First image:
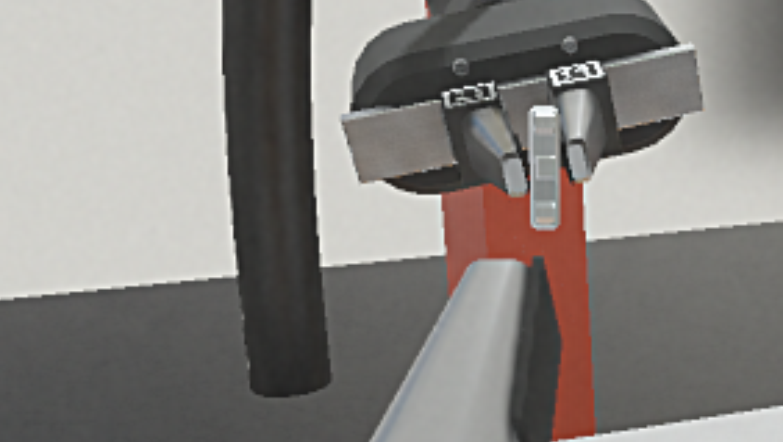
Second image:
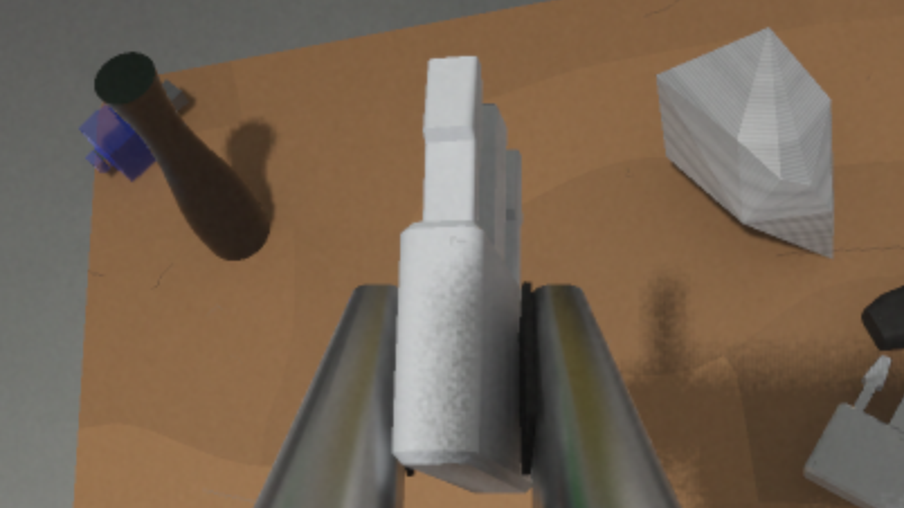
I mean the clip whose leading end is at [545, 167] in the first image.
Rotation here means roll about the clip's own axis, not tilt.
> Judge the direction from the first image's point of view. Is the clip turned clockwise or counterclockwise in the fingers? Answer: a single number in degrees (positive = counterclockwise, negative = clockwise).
-13
